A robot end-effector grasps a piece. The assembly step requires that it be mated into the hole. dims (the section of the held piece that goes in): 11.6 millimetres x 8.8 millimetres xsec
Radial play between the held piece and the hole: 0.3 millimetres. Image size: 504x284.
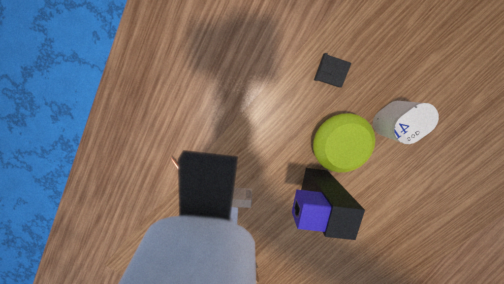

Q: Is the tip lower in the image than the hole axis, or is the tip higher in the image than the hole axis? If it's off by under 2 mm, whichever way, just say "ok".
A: Higher

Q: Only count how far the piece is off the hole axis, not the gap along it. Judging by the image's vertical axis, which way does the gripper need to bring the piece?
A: Down

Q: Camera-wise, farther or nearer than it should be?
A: Nearer

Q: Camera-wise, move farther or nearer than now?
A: Farther
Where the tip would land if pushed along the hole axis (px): [301, 203]
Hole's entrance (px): [297, 208]
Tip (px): [251, 198]

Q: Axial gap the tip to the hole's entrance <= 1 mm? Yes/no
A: No

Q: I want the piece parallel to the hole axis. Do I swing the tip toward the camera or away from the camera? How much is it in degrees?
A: 2° away
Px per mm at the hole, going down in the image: 1.4

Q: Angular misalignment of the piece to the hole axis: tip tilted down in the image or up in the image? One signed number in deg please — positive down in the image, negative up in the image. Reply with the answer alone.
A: -3

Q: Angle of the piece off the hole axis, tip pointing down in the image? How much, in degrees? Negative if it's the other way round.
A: -3
